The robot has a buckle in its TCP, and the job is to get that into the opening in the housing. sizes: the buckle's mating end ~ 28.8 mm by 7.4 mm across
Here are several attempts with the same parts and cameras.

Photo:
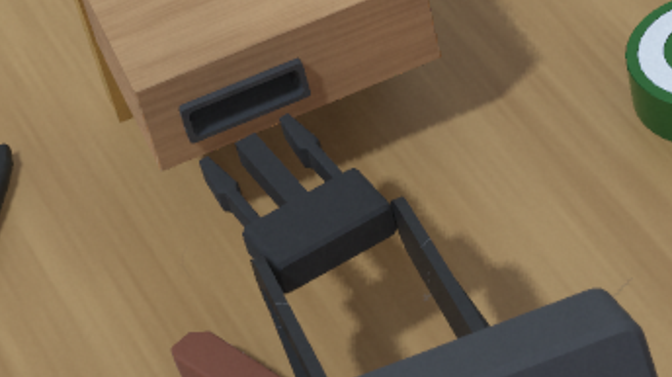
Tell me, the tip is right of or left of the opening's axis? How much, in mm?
5.2 mm left
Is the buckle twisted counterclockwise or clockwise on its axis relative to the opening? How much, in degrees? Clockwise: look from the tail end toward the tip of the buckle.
0 degrees
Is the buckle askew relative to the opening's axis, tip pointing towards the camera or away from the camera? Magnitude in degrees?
0 degrees
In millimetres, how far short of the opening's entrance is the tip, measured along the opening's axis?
15.5 mm

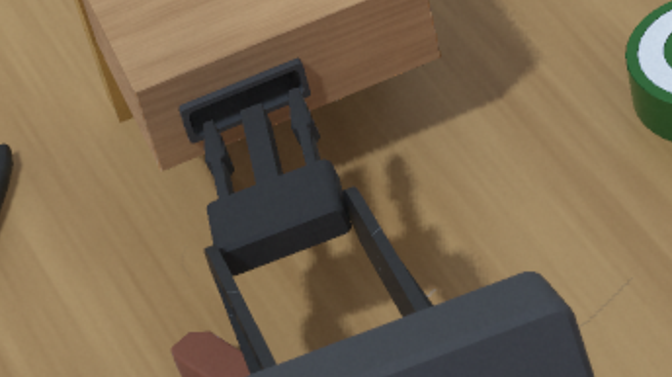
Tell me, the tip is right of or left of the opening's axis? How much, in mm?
0.4 mm right
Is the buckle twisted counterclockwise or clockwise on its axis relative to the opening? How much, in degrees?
8 degrees counterclockwise
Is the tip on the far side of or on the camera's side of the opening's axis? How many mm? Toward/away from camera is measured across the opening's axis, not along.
0.5 mm to the far side
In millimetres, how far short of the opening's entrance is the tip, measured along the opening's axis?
4.9 mm

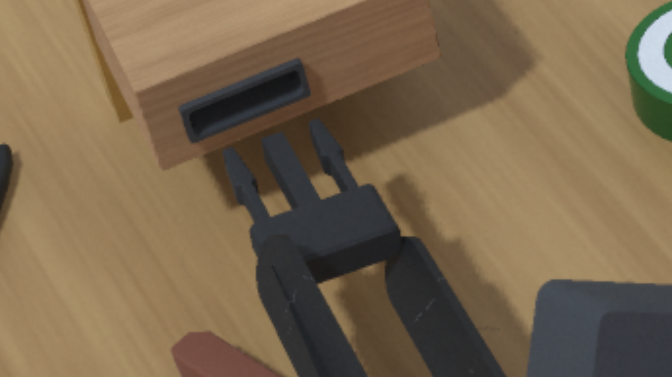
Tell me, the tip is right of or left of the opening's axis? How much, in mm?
0.7 mm right
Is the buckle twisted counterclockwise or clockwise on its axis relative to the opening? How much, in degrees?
5 degrees clockwise
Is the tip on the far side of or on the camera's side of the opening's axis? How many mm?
5.8 mm to the far side
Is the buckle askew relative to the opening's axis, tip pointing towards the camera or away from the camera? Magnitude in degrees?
0 degrees
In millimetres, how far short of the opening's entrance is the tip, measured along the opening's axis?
11.9 mm

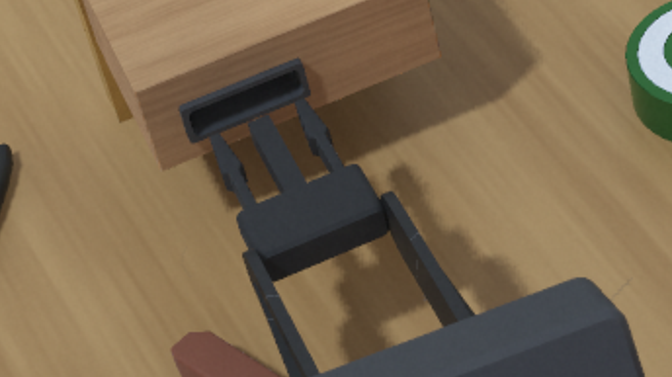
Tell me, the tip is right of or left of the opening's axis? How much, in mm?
0.0 mm
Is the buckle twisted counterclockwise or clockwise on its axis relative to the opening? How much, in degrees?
0 degrees
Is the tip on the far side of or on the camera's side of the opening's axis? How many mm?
0.0 mm
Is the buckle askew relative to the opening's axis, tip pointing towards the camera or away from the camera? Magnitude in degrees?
0 degrees
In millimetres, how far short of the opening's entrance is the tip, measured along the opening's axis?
10.4 mm

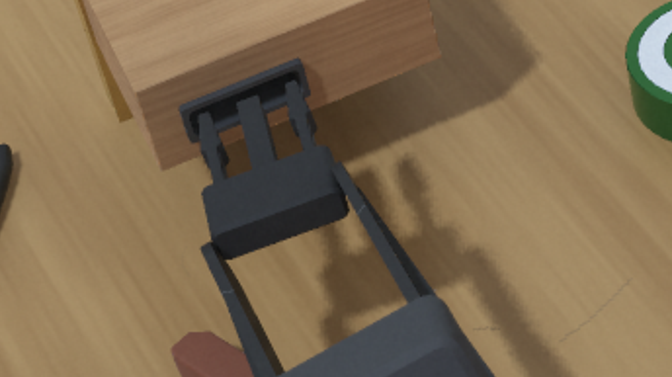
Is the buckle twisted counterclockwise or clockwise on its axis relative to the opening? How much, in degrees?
5 degrees counterclockwise
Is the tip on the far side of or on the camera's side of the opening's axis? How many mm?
5.7 mm to the camera's side
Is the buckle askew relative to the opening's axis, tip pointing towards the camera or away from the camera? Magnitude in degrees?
6 degrees away
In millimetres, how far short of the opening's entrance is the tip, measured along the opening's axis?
8.8 mm

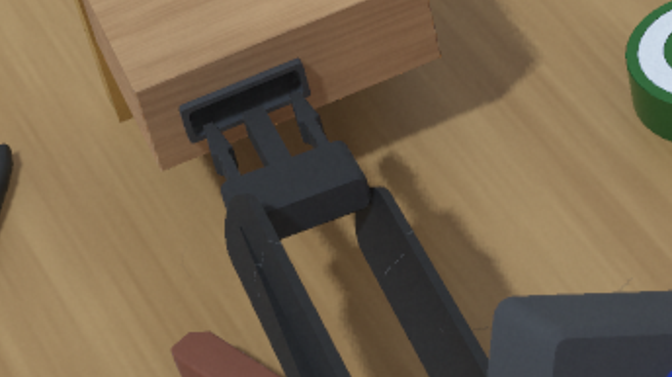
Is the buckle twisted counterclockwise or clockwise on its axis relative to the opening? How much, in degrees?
1 degree clockwise
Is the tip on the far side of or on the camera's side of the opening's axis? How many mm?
2.4 mm to the far side
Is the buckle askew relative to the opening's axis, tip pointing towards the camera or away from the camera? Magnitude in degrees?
10 degrees away
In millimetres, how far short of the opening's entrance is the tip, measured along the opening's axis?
4.4 mm

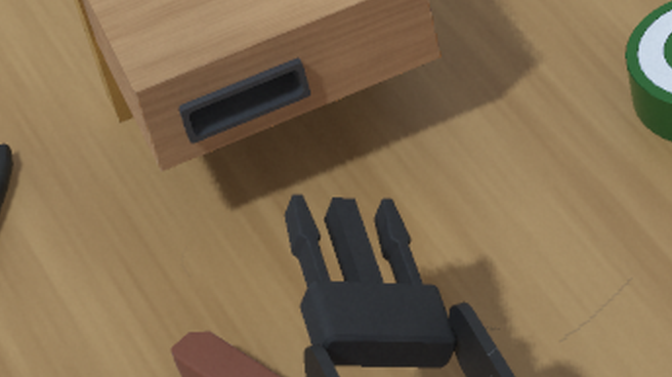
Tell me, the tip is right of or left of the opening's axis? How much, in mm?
7.2 mm right
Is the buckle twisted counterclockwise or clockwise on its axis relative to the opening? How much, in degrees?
28 degrees clockwise
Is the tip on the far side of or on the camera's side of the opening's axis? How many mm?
2.1 mm to the camera's side
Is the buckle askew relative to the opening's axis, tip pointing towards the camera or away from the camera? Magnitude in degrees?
2 degrees towards
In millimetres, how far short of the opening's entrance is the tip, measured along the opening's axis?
50.5 mm

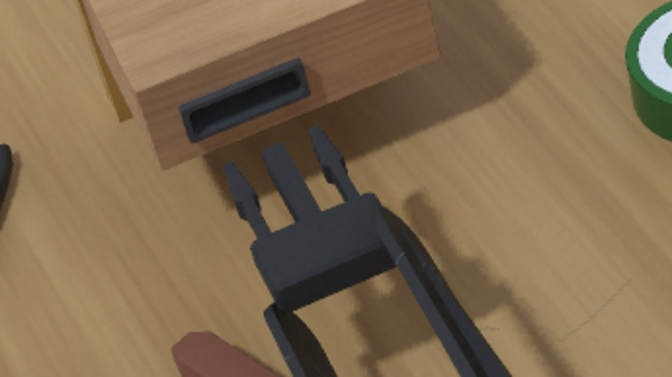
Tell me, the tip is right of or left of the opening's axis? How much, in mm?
0.4 mm left
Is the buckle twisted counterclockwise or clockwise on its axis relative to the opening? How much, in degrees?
0 degrees
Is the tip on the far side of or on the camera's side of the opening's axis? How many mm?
0.4 mm to the camera's side
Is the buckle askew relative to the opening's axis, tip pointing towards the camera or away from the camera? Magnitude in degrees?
0 degrees
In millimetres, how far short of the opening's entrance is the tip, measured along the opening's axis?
21.9 mm
